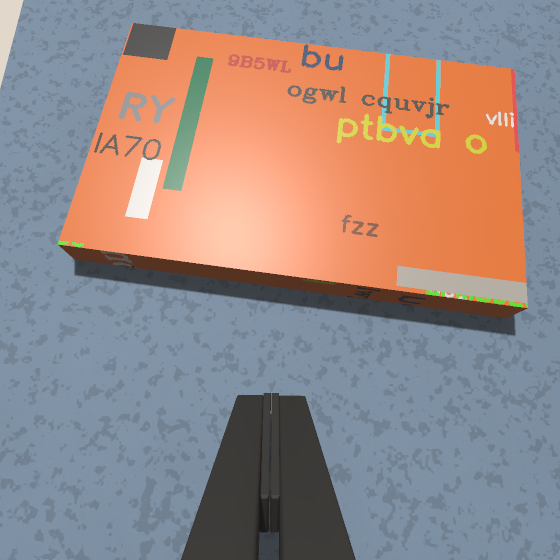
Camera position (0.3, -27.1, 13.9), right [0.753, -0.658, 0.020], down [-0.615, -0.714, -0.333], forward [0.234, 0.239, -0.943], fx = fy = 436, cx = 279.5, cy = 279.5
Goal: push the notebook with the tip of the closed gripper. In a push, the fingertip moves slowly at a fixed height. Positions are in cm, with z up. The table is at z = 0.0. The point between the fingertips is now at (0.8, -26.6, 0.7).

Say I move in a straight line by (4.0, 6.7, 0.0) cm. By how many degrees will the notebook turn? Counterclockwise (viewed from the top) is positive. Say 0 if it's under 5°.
-17
